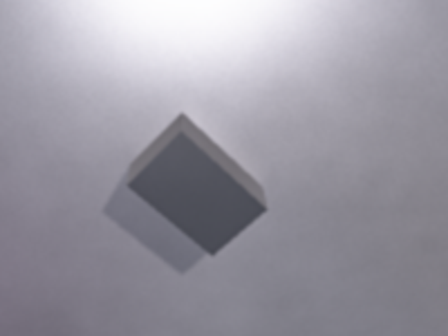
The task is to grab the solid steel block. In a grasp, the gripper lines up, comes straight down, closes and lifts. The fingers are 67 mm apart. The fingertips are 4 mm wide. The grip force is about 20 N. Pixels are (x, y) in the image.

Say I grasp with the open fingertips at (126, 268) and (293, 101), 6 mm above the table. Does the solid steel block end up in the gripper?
Yes
